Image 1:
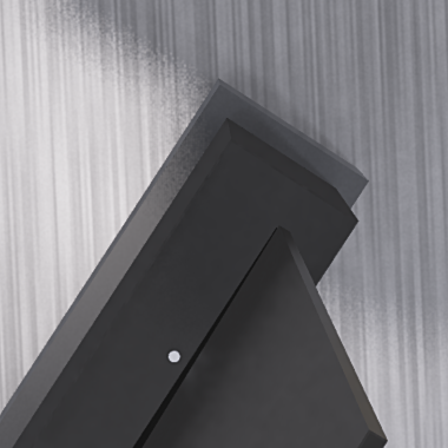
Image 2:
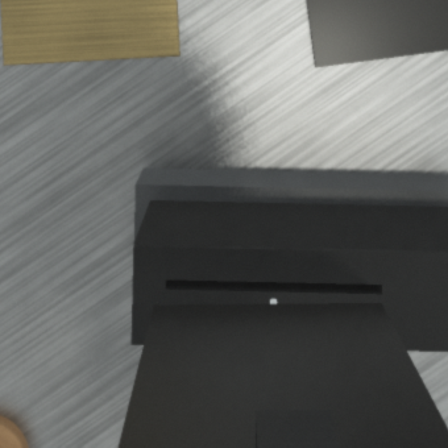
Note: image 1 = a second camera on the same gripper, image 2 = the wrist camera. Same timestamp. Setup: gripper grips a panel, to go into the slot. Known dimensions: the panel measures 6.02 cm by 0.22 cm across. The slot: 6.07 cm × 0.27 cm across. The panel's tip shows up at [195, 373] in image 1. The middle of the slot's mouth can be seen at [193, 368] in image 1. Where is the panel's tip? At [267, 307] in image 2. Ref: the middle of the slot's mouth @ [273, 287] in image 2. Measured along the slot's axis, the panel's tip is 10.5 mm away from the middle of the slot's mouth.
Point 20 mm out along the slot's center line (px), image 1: [192, 404]
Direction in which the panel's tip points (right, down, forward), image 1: [-0.02, -0.05, 1.00]
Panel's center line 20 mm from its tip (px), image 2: [272, 345]
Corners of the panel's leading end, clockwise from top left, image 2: [155, 304], [379, 302], [380, 311], [155, 313]
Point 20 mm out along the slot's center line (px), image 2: [278, 322]
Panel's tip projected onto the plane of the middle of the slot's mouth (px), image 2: [265, 290]
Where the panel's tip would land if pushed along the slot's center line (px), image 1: [195, 355]
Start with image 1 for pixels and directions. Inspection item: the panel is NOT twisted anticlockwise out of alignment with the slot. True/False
False
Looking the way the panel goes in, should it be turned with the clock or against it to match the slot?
With it
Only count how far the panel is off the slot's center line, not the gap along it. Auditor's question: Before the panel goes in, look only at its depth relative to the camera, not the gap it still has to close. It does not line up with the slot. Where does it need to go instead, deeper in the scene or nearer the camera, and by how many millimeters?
Deeper in the scene, 2 mm
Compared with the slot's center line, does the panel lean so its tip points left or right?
Left
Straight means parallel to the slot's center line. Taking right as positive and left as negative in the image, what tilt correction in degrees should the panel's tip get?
2°
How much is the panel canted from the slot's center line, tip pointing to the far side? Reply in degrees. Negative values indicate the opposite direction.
-2
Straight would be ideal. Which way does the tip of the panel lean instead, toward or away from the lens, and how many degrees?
Toward the lens, 2°
